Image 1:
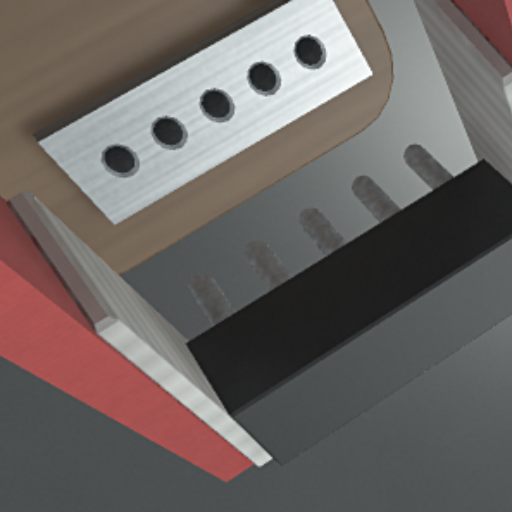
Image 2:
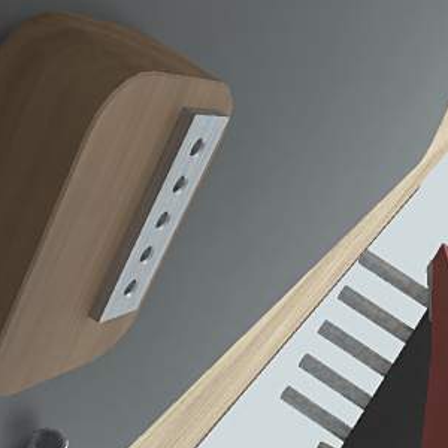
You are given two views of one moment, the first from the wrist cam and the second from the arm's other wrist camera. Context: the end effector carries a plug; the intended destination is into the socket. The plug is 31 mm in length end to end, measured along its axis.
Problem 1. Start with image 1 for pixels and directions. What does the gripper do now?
It's lined up and straight, so guide it straight in.
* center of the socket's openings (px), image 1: (217, 105)
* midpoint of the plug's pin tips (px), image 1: (311, 219)
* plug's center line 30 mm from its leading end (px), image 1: (409, 336)
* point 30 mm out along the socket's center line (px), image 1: (291, 195)
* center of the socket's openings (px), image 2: (163, 220)
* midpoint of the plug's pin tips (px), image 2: (322, 326)
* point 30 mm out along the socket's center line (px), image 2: (290, 304)
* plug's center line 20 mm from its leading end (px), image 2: (409, 384)
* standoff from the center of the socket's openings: 37.5 mm
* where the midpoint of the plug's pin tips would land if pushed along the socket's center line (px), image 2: (162, 220)
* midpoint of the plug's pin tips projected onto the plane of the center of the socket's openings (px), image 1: (216, 104)
